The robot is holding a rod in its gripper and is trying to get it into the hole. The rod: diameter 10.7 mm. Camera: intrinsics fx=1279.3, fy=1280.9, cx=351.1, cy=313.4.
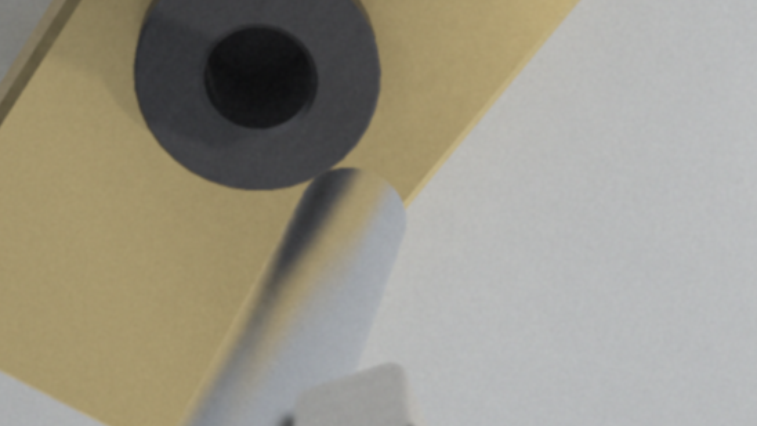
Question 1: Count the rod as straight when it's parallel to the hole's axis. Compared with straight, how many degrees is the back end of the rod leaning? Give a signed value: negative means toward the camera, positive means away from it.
-3°

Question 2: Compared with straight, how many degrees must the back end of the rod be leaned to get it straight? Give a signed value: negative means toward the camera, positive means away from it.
+3°

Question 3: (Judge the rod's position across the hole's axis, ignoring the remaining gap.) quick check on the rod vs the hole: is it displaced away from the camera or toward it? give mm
away from the camera, 9.4 mm

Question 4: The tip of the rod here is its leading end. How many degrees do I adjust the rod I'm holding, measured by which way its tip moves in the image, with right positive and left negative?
-15°

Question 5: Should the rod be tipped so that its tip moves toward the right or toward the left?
Its tip should move toward the left.
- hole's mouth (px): (258, 81)
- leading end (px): (352, 218)
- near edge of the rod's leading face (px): (349, 167)
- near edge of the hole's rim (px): (253, 29)
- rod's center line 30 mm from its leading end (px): (278, 384)
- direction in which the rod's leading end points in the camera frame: [0.19, -0.49, 0.85]
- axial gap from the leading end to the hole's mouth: 13.3 mm
